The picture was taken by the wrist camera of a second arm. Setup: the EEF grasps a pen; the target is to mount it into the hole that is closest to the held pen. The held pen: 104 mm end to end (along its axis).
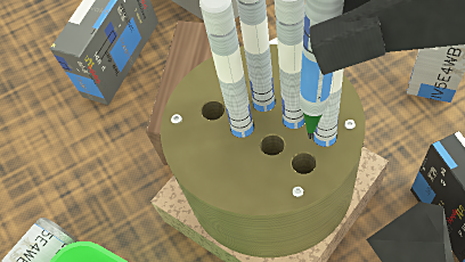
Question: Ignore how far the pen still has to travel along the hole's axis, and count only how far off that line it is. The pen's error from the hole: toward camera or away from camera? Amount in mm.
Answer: Toward camera, 4.1 mm.

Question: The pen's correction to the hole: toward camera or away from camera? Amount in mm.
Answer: Away from camera, 4.1 mm.

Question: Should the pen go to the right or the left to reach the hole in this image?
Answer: The left

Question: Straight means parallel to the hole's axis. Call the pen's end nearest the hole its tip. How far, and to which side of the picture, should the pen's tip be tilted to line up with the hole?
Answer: 3.4° to the right

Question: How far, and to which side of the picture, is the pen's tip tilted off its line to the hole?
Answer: 3.4° to the left

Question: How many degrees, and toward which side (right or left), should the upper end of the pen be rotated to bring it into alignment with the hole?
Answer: 3.4° to the left
